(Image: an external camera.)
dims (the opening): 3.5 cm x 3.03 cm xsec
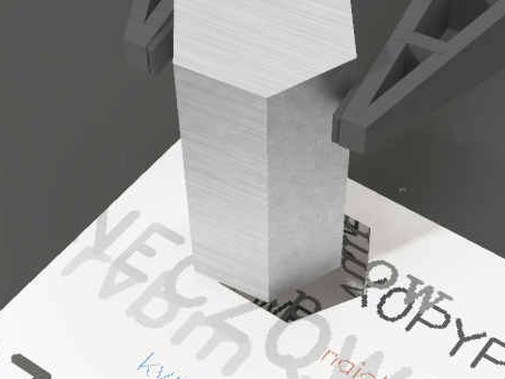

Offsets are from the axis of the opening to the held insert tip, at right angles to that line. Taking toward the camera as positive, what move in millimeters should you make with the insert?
4.1 mm
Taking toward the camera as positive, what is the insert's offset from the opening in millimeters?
-4.1 mm
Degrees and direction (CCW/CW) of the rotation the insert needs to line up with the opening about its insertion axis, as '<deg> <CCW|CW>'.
7.8 CW
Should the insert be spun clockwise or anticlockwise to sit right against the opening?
clockwise
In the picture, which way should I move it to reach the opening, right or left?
right
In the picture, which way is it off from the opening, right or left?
left
